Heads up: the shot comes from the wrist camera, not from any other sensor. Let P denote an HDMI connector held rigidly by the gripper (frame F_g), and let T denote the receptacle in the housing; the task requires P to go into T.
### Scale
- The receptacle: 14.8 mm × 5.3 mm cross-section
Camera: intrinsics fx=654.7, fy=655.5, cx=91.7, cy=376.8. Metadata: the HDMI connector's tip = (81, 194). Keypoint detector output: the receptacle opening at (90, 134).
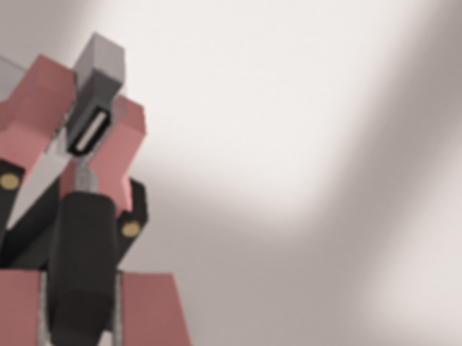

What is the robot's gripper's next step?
Twist the HDMI connector 19 deg clockwise, as seen from its back end. Shift the HDMI connector 1.8 mm right and 8.9 mm to the far side. Then push it straight in.
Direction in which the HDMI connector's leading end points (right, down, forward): [0.00, -0.86, 0.51]
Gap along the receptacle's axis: 28.1 mm
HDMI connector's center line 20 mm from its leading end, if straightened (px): (80, 275)
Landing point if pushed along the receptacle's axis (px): (83, 100)
